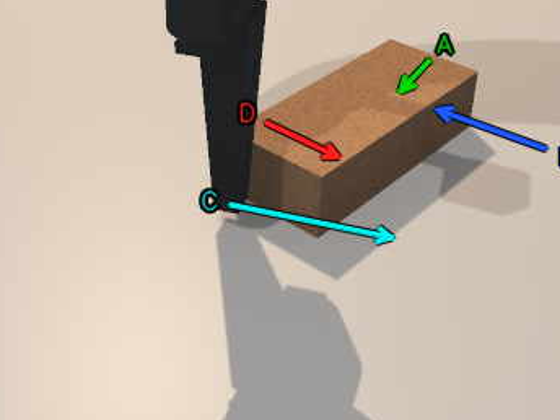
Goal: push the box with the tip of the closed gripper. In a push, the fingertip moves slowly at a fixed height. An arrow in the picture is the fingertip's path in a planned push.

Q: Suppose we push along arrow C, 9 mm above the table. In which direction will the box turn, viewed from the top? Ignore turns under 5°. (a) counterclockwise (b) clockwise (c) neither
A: a

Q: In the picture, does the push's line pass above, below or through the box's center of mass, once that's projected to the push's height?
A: Below it

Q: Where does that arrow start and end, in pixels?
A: From (230, 204) to (391, 237)
